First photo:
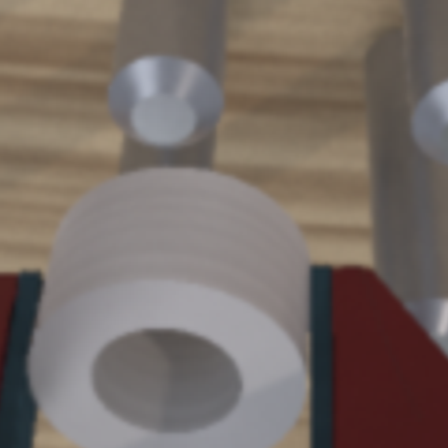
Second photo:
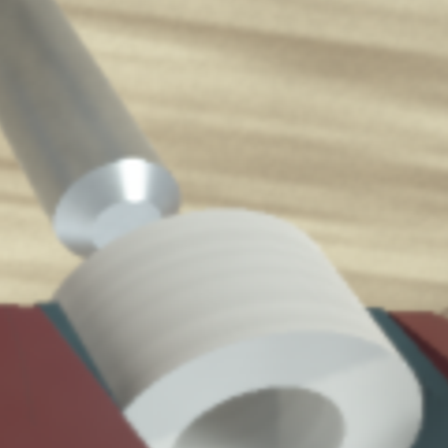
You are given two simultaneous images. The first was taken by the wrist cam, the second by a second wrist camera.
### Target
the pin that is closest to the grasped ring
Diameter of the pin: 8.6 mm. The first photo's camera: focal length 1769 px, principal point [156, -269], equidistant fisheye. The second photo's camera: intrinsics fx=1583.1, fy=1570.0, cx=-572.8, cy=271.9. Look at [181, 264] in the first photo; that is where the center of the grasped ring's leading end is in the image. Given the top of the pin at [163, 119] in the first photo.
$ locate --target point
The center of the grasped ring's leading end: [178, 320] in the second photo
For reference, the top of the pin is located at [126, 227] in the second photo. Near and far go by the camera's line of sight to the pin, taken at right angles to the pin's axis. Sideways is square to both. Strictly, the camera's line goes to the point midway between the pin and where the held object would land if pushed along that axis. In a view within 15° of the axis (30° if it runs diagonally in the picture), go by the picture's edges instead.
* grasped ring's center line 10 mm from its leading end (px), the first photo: [168, 367]
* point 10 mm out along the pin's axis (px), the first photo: [154, 208]
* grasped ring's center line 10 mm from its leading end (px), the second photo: [245, 431]
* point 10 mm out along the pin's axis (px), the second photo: [178, 315]
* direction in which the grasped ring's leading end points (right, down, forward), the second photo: [-0.01, -0.62, 0.79]
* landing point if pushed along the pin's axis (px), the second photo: [107, 200]
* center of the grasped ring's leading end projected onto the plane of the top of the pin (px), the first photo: [191, 142]
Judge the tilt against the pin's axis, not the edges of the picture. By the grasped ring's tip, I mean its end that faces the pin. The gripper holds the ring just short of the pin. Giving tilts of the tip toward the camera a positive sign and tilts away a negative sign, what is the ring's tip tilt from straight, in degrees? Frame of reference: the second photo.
+2°
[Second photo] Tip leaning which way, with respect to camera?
Toward the camera.
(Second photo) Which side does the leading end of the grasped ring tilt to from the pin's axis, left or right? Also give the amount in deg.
0°
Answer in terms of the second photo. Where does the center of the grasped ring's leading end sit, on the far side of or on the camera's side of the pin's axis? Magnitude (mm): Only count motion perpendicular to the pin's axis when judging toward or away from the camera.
camera's side, 3.0 mm
